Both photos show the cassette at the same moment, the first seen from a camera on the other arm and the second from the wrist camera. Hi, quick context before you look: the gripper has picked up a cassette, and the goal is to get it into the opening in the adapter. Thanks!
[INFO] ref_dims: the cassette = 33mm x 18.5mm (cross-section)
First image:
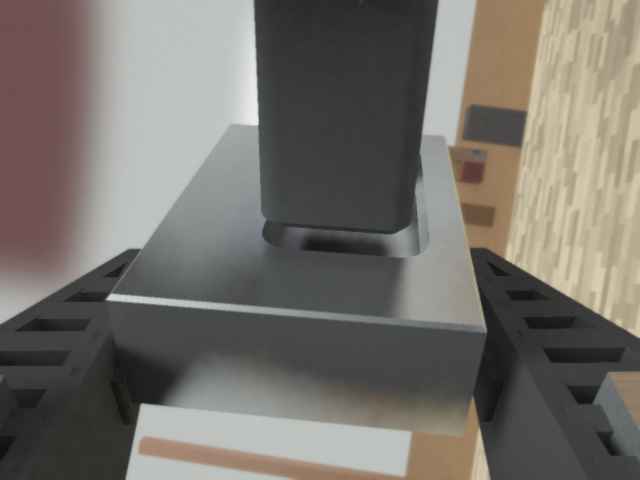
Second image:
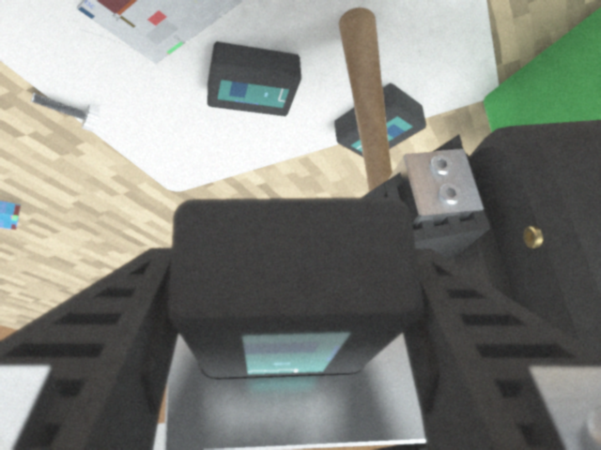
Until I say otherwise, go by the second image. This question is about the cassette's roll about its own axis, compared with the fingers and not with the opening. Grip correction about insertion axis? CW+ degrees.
+2.5°
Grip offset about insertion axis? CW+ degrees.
-2.5°
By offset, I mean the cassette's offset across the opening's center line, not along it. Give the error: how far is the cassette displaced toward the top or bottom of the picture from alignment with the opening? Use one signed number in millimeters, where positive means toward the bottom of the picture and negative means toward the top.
+1.3 mm
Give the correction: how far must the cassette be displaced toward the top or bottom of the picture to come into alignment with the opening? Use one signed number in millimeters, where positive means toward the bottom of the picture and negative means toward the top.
-1.3 mm
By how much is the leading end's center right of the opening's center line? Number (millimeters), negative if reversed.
0.0
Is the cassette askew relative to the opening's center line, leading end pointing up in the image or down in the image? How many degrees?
down, 0.2°
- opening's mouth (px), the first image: (351, 187)
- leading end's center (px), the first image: (343, 177)
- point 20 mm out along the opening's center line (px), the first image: (359, 45)
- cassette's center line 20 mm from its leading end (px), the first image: (350, 32)
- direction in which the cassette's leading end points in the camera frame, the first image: [-0.02, 0.84, 0.54]
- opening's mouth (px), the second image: (282, 326)
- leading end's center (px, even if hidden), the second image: (283, 330)
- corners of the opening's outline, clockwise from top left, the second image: (199, 281), (360, 277), (369, 374), (197, 380)
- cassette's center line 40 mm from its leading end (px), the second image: (294, 269)
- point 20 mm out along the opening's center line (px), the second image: (286, 301)
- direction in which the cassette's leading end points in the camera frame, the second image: [-0.06, 0.38, 0.92]
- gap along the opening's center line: 1.5 mm
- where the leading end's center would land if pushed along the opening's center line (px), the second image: (282, 332)
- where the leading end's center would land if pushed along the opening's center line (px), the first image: (343, 187)
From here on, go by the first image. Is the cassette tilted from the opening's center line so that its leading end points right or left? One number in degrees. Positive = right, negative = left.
-0.2
